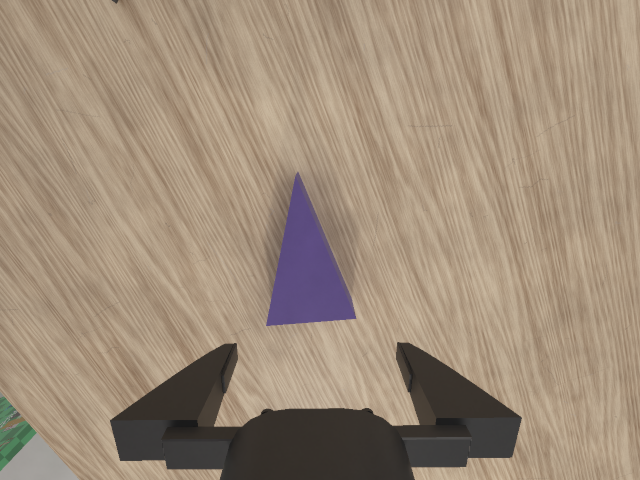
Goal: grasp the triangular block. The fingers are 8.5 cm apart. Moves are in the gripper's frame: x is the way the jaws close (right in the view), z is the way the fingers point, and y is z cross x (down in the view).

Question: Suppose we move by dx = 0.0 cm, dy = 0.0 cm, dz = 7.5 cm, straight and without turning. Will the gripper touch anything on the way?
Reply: Yes

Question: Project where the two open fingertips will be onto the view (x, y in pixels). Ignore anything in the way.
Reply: (261, 287) and (372, 287)

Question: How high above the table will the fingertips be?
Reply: -0.8 cm
